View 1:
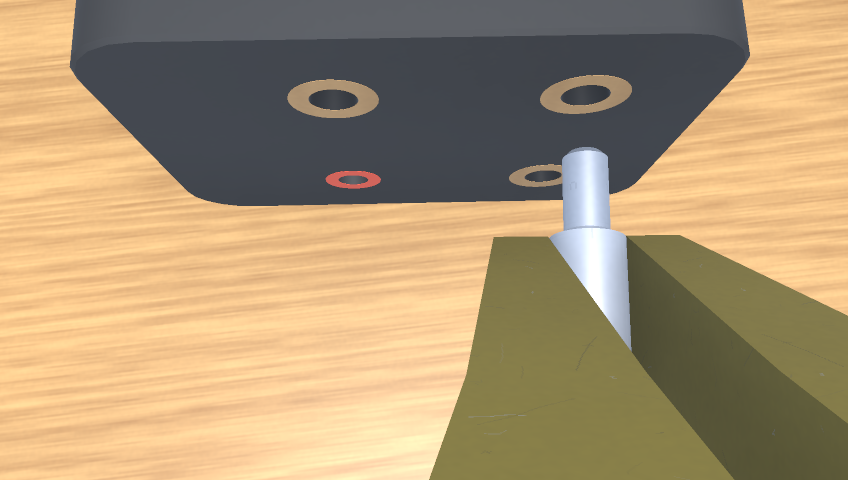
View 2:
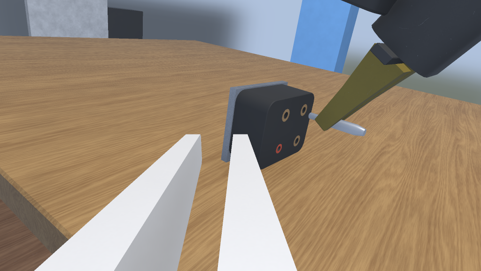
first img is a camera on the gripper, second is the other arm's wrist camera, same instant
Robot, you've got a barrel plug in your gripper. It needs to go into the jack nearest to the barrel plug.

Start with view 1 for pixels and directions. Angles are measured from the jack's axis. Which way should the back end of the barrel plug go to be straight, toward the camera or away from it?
Away from the camera, by 3°.
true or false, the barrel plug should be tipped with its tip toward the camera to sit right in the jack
true
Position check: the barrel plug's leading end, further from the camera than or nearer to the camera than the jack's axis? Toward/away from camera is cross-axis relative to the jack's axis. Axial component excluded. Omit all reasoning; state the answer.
Further
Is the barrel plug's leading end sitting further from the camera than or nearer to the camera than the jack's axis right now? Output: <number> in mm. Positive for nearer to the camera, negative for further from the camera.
-3
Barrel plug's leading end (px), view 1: (584, 153)
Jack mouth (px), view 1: (585, 95)
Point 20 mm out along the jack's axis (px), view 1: (598, 256)
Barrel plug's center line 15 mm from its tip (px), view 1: (588, 271)
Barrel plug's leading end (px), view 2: (309, 115)
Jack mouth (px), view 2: (303, 110)
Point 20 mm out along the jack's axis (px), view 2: (324, 116)
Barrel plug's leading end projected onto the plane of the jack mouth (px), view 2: (303, 113)
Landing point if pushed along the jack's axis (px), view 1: (580, 105)
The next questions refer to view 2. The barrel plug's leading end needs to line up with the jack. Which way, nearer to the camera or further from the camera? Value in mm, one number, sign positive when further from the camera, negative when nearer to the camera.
-1
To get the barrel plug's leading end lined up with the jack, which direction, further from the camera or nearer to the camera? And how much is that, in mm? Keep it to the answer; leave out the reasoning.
Nearer, 1 mm
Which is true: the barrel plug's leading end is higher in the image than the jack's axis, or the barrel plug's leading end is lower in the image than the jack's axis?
Lower
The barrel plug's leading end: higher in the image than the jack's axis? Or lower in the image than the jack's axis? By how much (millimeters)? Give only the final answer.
Lower, 3 mm
